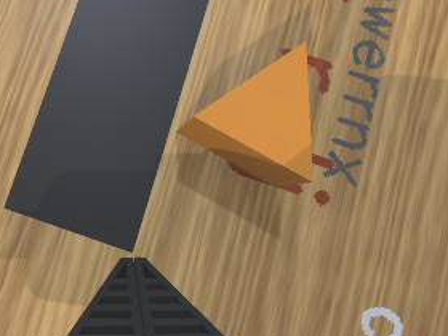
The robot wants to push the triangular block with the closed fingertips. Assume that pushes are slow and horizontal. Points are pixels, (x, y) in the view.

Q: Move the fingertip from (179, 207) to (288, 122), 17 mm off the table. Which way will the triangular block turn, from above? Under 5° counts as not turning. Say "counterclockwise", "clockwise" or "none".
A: counterclockwise
